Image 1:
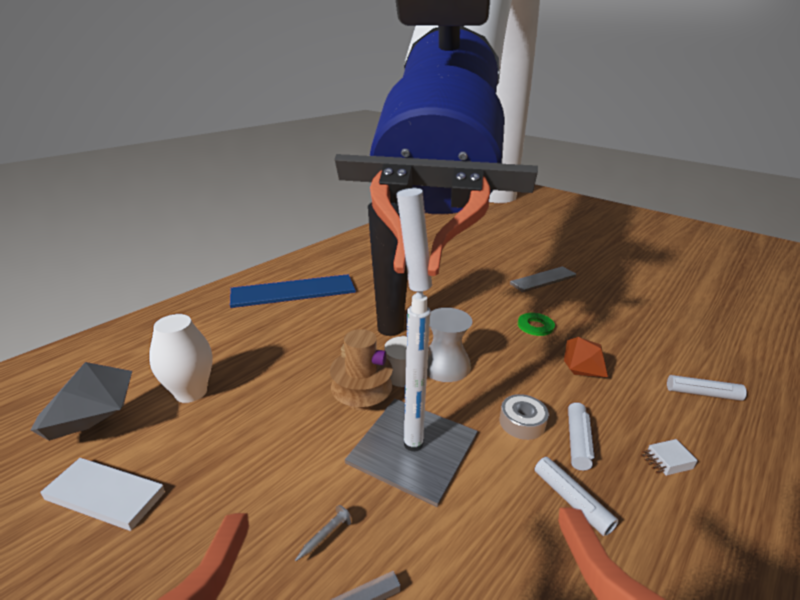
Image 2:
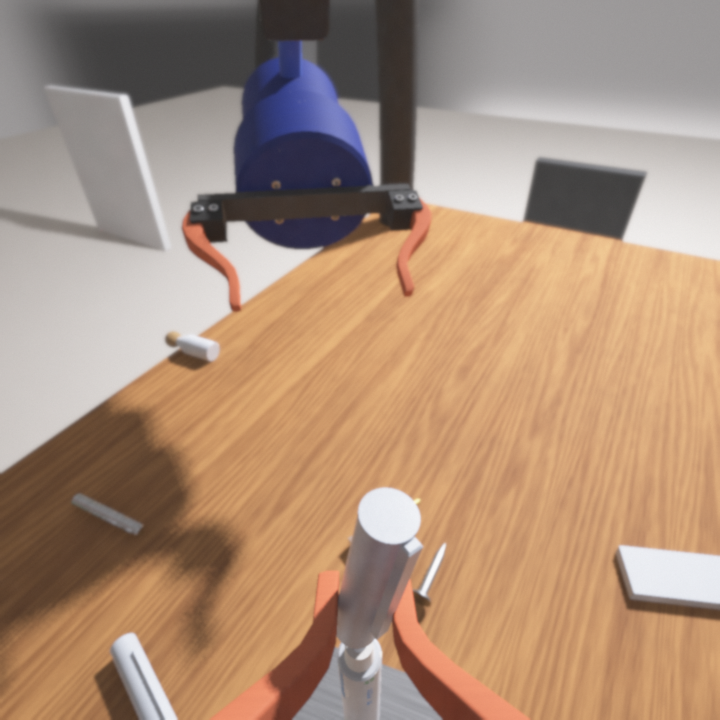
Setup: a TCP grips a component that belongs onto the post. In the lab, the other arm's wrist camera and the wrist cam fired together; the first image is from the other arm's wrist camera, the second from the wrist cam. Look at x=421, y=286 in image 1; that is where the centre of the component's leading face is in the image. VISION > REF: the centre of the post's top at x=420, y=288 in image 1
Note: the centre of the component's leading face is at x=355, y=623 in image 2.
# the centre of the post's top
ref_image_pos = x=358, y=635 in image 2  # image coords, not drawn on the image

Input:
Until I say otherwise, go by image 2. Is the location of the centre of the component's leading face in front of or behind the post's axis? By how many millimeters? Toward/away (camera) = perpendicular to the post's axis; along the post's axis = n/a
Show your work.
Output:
Image 2: lower end at x=355, y=623, post at x=358, y=635
Image 1: lower end at x=421, y=286, post at x=420, y=288
Let g be the gap along the axis, d the offset away from image 2's camera, and s the offset to the right in image 2
s ≈ -0.6 mm
In image 2 it looks 2.8 mm out along the axis: 0.35 g + 0.94 d + 0.01 s = 2.8
In image 1 it looks 1.3 mm out along the axis: 0.88 g - 0.48 d + 0.04 s = 1.3
Solving: g = 2.6 mm, d = 2.0 mm
Final answer: Behind, 2.0 mm
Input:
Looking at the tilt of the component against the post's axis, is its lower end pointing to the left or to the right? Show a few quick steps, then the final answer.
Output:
Lower end at x=355, y=623
50 mm back along its center line: x=387, y=520
If it were straight, that would be at x=351, y=519
The difference has a component of 36.4 px to the right
At about 4.98 px/mm, that's 36.4 / 4.98 = 7.3 mm
Its top leans asin(7.3 / 50) = 8° that way, so its lower end points to the left
Final answer: Left
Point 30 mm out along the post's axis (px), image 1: x=422, y=237
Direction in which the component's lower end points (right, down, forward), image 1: [0.13, 0.87, 0.48]
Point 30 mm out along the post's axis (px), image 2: x=356, y=582
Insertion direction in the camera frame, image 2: [0.01, 0.77, 0.63]
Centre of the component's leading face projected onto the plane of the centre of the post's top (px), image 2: x=356, y=627
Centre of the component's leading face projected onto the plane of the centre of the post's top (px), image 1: x=420, y=290
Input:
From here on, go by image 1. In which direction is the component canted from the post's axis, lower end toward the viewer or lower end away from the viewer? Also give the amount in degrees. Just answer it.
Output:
Toward, 1°
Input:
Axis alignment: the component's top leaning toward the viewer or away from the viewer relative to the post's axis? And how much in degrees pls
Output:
Away, 1°
